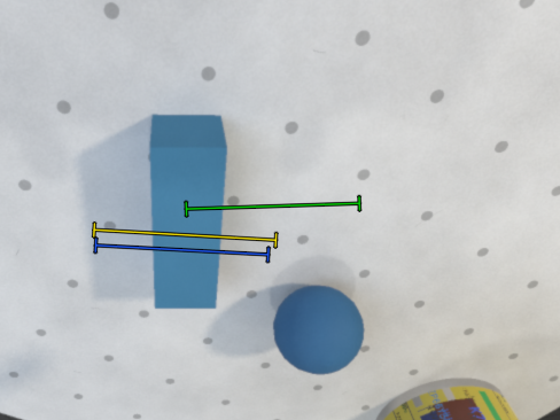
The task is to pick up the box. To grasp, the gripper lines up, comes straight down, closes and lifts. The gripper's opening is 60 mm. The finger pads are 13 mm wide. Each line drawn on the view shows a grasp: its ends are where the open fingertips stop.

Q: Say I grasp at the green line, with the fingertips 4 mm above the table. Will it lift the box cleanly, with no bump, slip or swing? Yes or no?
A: No
